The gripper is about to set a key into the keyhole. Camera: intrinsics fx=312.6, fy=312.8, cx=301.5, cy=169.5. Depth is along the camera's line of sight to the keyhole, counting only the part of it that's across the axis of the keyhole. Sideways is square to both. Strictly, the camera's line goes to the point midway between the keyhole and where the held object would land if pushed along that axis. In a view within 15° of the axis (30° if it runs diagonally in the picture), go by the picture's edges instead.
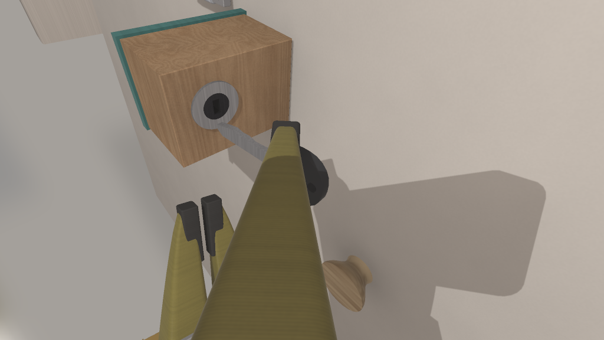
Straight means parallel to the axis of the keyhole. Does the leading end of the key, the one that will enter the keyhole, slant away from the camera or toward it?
toward
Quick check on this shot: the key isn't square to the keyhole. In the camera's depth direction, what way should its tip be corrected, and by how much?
Away from the camera, 5°
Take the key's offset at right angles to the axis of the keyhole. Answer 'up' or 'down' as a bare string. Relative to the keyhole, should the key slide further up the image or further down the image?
up
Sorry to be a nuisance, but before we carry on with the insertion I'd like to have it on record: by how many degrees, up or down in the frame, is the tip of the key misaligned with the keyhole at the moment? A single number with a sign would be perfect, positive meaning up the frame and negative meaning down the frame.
-8°
